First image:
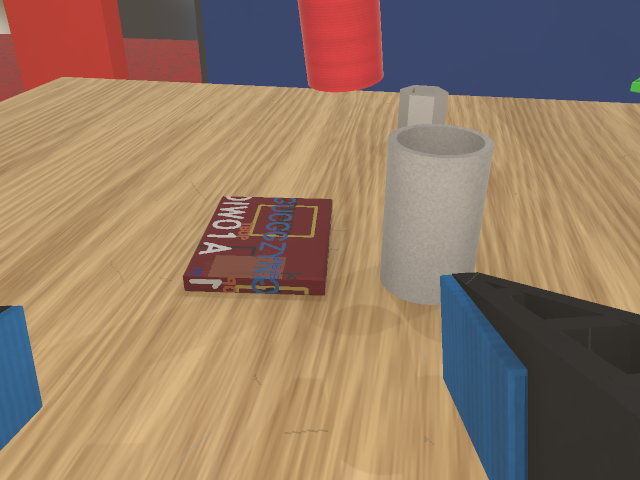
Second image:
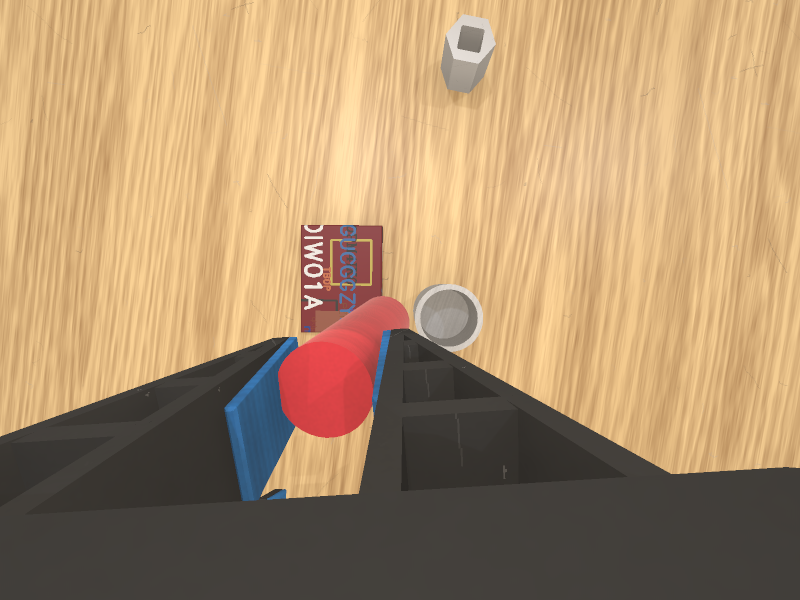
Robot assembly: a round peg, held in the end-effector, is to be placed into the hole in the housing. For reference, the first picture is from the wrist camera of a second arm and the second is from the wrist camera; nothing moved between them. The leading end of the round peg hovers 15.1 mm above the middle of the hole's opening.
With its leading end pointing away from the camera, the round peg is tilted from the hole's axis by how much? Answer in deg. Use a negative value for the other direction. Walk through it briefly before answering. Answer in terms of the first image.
If it were straight, the round peg would be seen about 77° from end-on
It's seen about 71° from end-on
Its tail end leans 77 - 71 = 6° toward the camera, so its leading end points away from the camera
Answer: 6

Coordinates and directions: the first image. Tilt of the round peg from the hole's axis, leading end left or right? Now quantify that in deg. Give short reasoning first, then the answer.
Leading end at (345, 78)
10 mm back along its center line: (341, 36)
If it were straight, that would be at (346, 35)
The difference has a component of 4.2 px left
At about 4.25 px/mm, that's 4.2 / 4.25 = 1.0 mm
Its tail end leans asin(1.0 / 10) = 6° that way, so its leading end points right
Answer: right, 6°

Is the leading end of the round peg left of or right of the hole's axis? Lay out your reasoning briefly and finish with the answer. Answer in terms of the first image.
Leading end at (345, 78), hole at (440, 139)
Gap along the axis ≈ 15.1 mm
Pushed straight in, it lands at (344, 138)
Its miss has a component of 96.2 px left
Scale that way ≈ 3.94 px/mm
Offset = 96.2 / 3.94 = 24.4 mm
Answer: left
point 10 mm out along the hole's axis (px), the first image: (444, 100)
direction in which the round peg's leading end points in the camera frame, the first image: [0.11, 0.82, 0.56]
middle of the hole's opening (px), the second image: (448, 318)
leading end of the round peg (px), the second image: (383, 322)
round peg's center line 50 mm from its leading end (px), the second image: (344, 366)
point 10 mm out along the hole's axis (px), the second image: (452, 320)
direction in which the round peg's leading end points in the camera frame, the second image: [0.13, -0.14, 0.98]
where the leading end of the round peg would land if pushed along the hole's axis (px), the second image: (385, 318)
